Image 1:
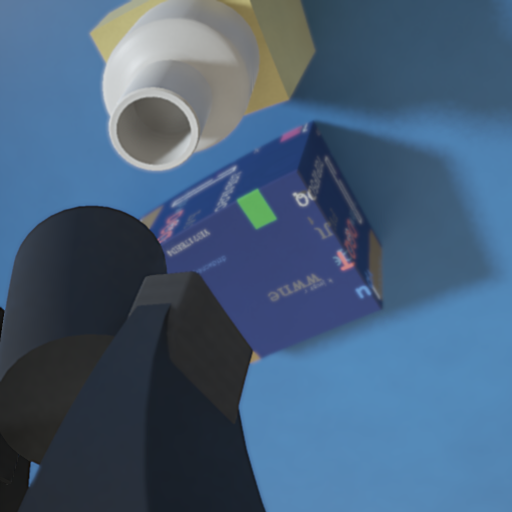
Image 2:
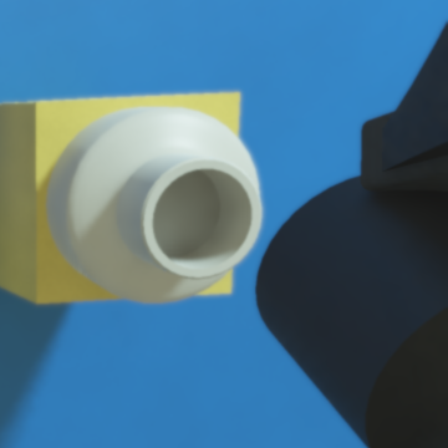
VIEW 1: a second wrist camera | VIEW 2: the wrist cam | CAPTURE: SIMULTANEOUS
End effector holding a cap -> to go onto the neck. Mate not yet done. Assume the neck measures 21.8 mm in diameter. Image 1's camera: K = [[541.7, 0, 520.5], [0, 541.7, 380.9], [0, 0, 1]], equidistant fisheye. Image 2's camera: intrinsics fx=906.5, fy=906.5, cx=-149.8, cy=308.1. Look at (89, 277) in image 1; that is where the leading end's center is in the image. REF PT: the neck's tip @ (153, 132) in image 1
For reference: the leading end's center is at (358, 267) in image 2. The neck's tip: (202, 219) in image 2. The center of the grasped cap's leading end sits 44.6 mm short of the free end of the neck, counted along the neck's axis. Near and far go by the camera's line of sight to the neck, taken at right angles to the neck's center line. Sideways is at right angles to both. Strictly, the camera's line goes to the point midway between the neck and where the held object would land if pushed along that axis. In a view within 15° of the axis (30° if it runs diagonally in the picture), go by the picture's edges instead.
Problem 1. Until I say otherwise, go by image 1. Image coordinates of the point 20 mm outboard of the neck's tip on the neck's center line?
(127, 189)

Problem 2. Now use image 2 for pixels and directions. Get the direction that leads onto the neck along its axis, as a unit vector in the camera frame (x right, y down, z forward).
[-0.03, -0.21, 0.98]

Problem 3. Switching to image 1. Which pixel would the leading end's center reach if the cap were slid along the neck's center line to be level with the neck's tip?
(152, 123)

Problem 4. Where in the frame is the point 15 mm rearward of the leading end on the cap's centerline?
(88, 344)

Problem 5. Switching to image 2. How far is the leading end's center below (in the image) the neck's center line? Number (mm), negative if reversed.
0.3

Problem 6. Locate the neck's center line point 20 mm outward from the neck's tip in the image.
(255, 234)

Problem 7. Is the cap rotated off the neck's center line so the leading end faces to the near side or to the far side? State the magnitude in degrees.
Near side, 6°

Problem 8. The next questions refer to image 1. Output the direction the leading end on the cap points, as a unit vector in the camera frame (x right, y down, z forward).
[-0.51, -0.74, 0.44]

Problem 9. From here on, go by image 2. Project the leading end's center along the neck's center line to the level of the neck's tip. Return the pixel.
(212, 224)

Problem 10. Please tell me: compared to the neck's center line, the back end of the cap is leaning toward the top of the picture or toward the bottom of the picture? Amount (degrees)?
Down, 17°

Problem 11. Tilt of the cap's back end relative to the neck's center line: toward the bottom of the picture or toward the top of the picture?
Down

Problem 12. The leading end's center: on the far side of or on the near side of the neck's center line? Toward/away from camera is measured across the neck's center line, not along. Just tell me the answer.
Far side

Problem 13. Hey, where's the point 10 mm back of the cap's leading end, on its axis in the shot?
(402, 306)

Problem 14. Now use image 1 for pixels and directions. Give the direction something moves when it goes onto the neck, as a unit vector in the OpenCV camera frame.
[-0.22, -0.85, 0.48]

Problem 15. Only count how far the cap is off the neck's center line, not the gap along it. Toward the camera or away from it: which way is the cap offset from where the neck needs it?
Toward
